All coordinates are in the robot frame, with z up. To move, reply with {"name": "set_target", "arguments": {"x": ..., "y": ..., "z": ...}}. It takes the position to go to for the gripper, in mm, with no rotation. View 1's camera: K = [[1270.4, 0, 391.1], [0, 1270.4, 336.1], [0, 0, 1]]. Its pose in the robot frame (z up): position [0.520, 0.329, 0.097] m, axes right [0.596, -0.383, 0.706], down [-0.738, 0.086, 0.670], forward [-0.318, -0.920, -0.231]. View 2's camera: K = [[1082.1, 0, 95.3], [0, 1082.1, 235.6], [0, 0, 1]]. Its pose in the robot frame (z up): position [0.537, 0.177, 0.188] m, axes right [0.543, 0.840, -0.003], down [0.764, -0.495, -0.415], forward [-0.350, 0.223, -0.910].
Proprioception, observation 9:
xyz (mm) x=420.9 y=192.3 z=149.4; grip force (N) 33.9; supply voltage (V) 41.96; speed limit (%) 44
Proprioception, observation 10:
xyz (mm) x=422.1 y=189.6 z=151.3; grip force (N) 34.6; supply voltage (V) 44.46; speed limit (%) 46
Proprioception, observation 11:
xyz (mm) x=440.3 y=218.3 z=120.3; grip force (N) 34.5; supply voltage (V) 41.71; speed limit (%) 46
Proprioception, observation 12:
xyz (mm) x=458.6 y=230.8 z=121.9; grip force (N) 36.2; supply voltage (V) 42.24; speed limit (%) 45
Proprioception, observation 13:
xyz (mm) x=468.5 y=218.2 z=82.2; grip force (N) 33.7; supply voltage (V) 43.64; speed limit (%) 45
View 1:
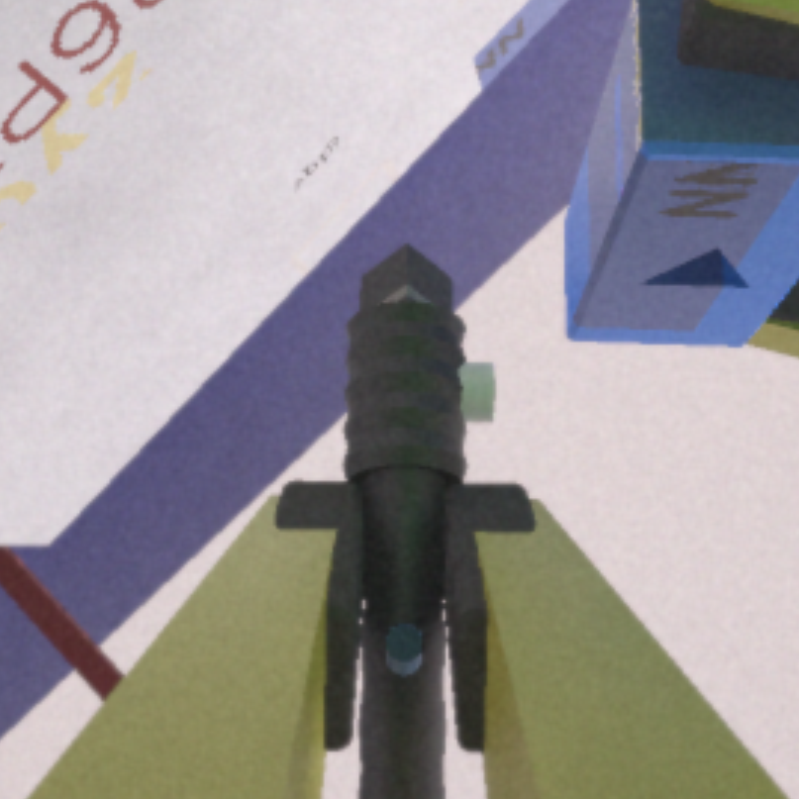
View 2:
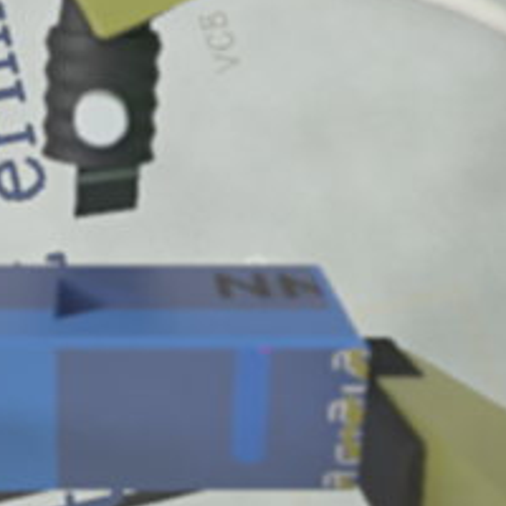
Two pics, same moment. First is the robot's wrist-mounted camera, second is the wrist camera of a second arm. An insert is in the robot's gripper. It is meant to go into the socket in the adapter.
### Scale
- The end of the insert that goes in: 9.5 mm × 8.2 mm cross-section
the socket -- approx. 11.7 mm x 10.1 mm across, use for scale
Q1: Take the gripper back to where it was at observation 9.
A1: {"name": "set_target", "arguments": {"x": 420.9, "y": 192.3, "z": 149.4}}
